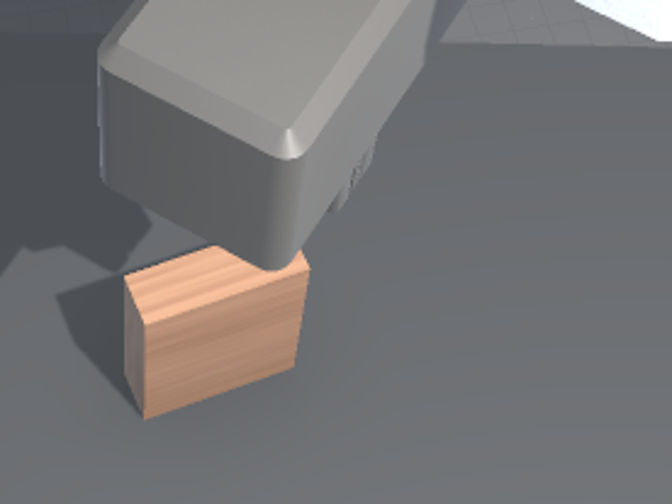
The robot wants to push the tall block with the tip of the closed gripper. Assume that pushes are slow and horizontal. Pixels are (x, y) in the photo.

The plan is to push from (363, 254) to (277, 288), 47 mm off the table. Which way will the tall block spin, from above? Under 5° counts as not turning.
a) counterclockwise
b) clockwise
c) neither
c
